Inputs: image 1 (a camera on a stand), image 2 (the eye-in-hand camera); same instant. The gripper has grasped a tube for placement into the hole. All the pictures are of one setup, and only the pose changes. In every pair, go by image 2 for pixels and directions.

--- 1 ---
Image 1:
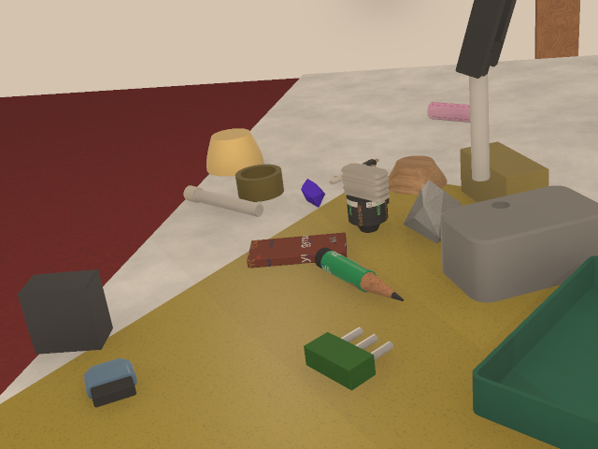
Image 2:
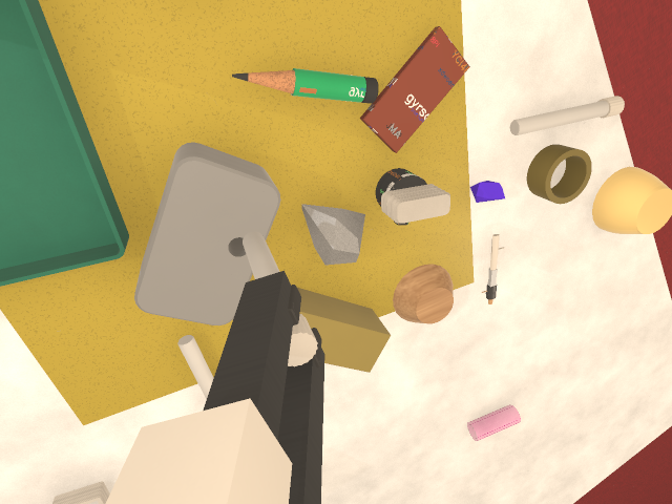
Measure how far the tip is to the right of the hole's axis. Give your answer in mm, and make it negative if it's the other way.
+8.4
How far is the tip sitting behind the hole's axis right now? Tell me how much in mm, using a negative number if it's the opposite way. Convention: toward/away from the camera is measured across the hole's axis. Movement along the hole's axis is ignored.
-11.0
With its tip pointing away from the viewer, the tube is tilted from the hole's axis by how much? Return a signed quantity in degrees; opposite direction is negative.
-2
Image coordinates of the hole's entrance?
(239, 247)

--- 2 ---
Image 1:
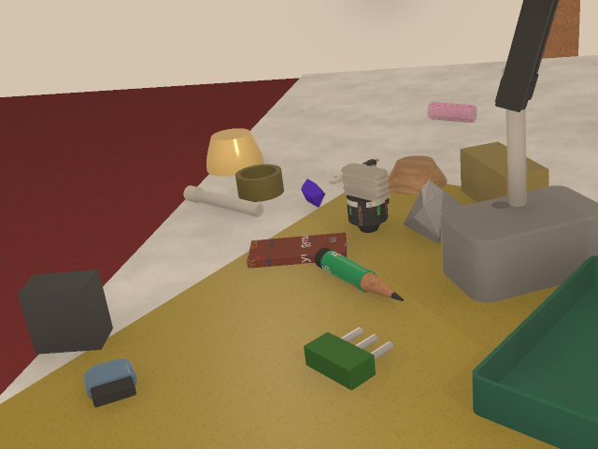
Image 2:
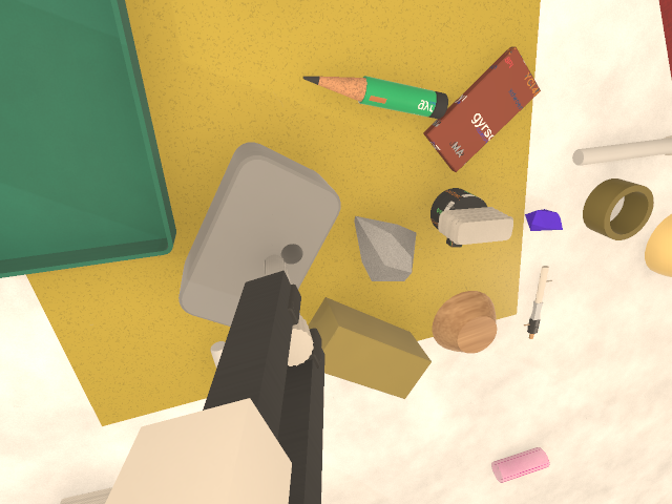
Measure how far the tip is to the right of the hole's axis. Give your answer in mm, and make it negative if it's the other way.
-11.0
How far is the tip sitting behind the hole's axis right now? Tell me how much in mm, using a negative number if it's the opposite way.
+1.4
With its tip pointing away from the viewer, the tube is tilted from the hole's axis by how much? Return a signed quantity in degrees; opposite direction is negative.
+7
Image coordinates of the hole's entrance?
(292, 254)

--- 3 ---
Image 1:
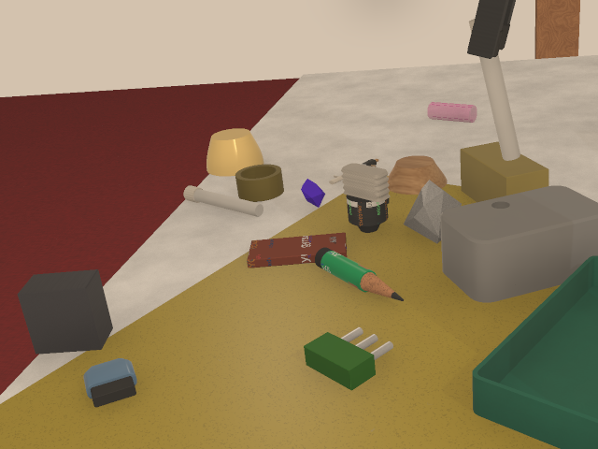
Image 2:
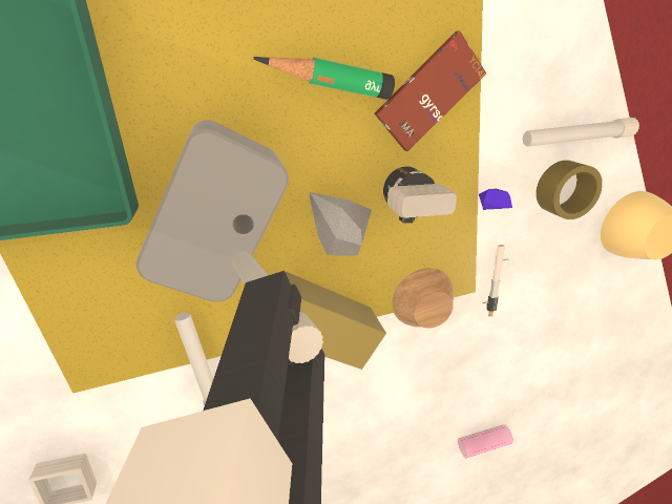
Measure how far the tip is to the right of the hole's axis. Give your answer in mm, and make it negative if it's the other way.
-3.1
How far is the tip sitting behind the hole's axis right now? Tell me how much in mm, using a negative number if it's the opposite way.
+9.2
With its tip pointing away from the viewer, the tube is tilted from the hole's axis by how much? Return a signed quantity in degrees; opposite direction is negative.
+4
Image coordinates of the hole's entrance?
(243, 224)
